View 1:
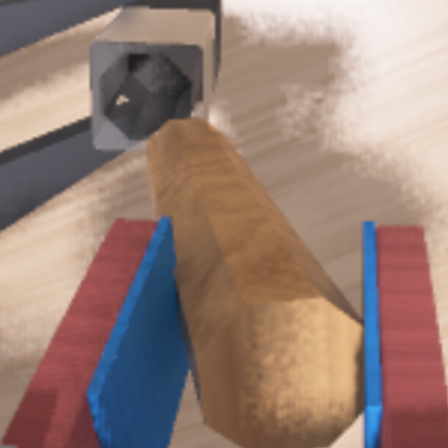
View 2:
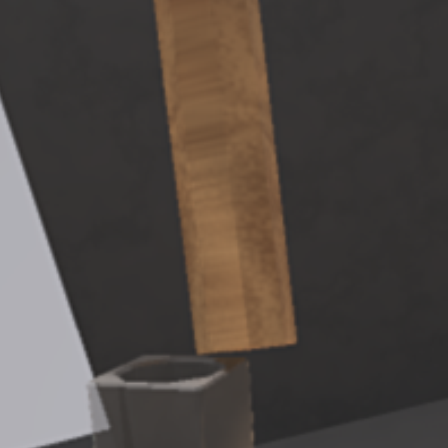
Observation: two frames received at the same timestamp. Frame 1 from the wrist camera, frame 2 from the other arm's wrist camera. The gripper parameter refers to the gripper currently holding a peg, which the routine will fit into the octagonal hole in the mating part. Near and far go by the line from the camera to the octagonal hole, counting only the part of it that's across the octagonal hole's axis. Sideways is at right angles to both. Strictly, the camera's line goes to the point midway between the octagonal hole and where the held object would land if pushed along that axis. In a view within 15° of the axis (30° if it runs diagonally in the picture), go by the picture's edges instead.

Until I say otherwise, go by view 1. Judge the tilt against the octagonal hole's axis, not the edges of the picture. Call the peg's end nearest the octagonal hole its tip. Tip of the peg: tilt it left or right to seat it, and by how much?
Right by 8°
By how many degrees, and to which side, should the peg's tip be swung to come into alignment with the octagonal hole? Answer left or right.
8 degrees, right
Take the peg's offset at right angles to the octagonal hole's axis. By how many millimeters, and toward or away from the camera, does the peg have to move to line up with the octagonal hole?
7.1 mm toward the camera.
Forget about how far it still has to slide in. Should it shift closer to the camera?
Yes
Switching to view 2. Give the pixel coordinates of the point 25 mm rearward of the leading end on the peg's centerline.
(227, 185)
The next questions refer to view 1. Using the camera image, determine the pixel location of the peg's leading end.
(188, 160)
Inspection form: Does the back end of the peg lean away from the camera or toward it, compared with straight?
The back end leans 11° toward the camera.
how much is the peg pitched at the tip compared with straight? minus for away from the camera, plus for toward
-11°
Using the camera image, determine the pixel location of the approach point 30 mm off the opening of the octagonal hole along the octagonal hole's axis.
(114, 167)
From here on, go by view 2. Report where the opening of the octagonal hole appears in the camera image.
(169, 369)
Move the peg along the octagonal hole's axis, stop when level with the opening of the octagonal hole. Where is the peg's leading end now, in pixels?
(247, 360)
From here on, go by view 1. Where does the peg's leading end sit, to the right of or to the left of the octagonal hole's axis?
right
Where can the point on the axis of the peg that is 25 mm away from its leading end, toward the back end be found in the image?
(207, 203)
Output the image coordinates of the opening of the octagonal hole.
(146, 99)
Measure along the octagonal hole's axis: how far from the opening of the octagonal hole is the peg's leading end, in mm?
1.9 mm
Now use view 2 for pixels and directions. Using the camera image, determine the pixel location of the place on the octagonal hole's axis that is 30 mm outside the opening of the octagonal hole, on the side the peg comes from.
(152, 165)
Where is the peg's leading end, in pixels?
(246, 348)
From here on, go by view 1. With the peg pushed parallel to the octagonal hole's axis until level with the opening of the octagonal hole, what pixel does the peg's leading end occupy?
(189, 156)
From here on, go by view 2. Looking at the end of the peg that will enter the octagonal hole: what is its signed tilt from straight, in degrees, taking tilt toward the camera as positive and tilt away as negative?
13°
